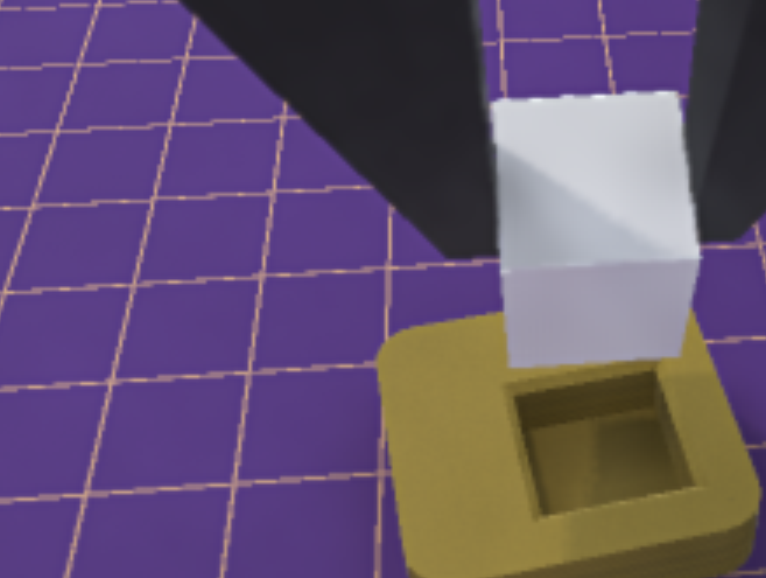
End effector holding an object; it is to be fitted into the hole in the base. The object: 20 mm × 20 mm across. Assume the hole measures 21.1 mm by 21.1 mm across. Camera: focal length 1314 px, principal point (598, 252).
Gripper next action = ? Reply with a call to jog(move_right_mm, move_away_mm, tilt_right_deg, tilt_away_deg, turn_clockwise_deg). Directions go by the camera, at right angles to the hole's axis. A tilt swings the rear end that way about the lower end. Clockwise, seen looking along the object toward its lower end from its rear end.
jog(1.6, 0.9, -2, 19, -8)
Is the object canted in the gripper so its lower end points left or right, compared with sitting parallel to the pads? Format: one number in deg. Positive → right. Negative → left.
0
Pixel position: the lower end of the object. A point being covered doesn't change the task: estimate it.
(588, 286)
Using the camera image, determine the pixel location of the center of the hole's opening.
(601, 433)
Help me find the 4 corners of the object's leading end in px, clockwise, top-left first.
(501, 218), (661, 208), (679, 357), (509, 369)
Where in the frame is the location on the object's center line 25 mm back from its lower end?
(592, 184)
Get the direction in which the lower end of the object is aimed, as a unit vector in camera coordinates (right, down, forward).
[-0.03, 0.45, 0.89]
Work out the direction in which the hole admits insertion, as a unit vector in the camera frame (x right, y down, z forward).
[0.00, 0.71, 0.70]
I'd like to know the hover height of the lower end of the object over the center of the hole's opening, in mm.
30.1 mm
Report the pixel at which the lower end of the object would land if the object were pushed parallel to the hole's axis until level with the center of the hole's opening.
(590, 439)
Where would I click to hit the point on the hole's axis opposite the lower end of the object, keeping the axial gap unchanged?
(601, 280)
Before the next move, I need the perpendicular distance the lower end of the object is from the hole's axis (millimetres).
1.8 mm
